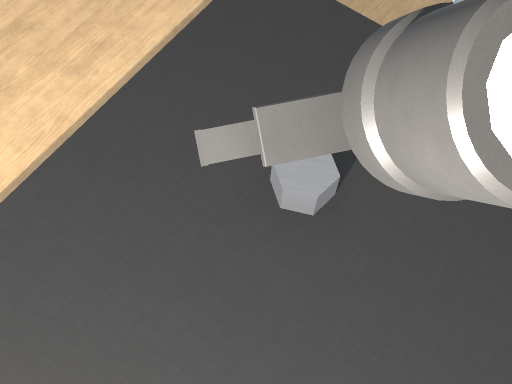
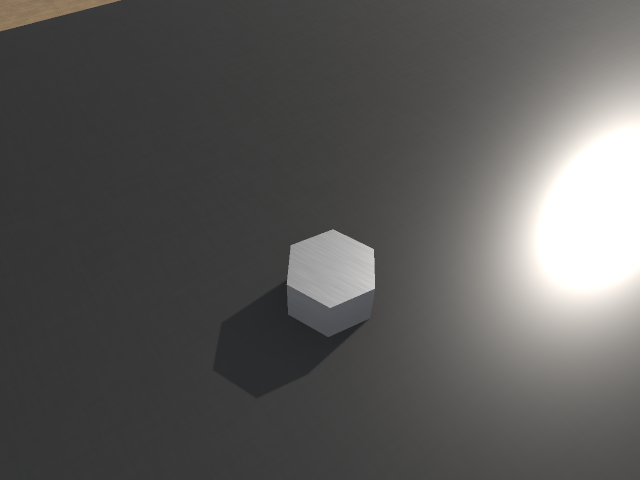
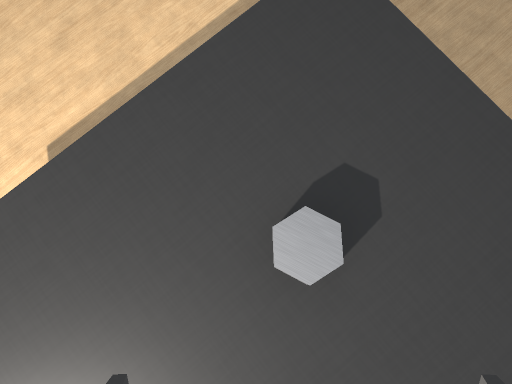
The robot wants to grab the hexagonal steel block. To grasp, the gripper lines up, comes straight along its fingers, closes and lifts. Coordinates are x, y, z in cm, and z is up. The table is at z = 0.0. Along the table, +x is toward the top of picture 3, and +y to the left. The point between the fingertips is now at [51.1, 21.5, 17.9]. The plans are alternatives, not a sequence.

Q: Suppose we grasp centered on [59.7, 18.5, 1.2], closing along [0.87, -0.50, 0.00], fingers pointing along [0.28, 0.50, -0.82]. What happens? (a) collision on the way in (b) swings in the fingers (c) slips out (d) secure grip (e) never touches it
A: a

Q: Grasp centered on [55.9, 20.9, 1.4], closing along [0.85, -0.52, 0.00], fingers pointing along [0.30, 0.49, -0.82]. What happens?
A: It's held firmly, and lifts cleanly.

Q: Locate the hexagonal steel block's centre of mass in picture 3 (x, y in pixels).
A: [305, 246]
